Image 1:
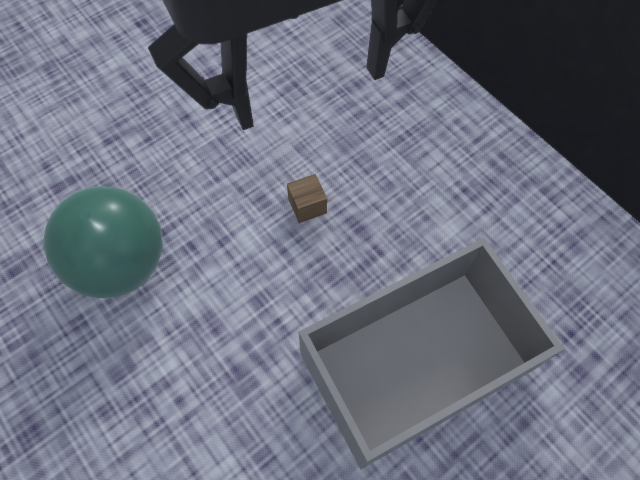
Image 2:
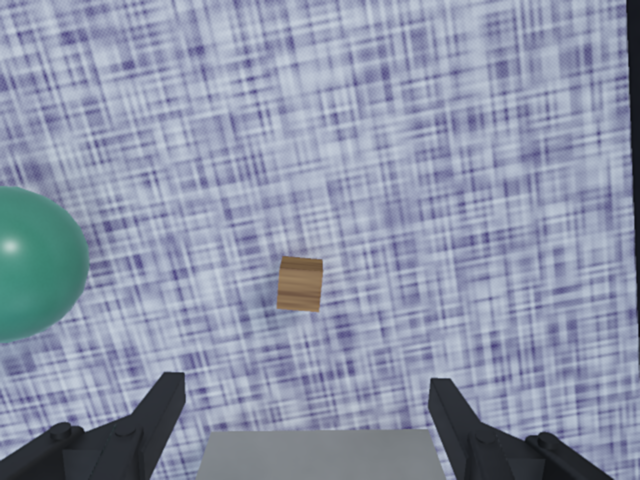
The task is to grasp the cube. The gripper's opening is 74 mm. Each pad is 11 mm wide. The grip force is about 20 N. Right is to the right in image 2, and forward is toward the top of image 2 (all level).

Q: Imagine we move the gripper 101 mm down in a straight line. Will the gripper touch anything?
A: No
